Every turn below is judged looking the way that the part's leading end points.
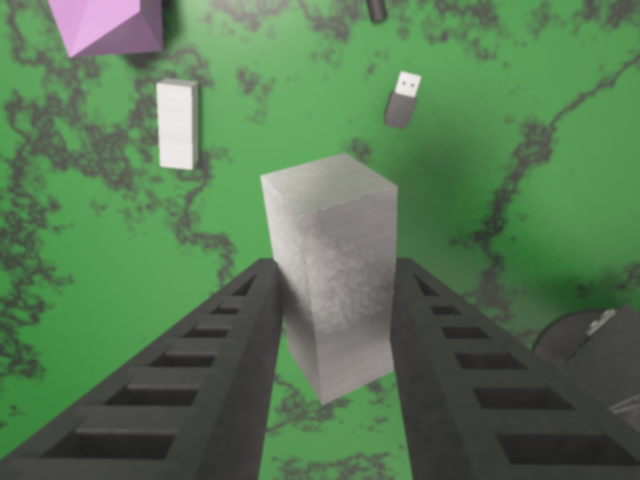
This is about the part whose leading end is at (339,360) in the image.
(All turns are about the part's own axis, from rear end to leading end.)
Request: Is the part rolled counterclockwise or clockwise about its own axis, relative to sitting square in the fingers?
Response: Counterclockwise
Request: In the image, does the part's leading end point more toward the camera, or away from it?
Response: Away
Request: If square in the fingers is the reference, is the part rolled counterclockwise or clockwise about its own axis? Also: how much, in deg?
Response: 28.6 degrees counterclockwise
